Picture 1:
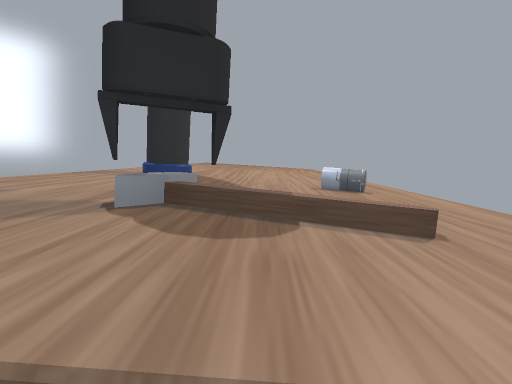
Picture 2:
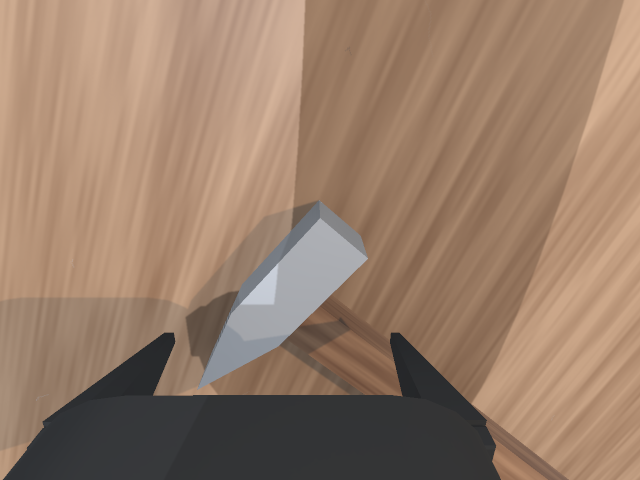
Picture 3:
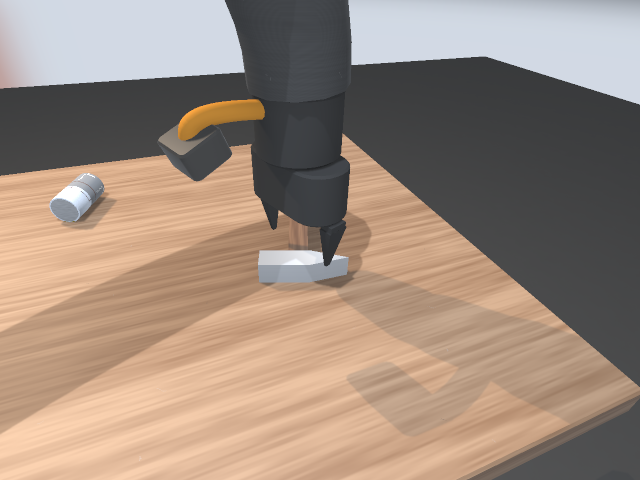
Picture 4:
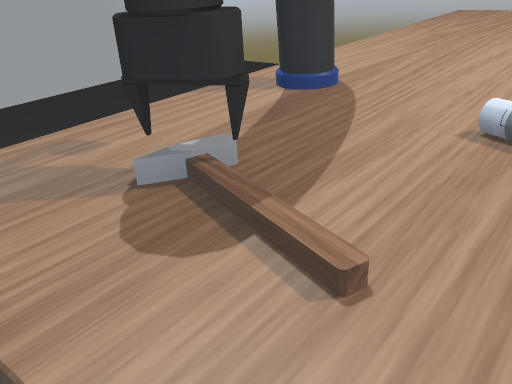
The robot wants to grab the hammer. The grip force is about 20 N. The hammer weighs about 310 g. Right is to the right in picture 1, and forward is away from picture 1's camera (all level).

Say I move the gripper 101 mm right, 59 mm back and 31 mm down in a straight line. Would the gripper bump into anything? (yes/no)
yes
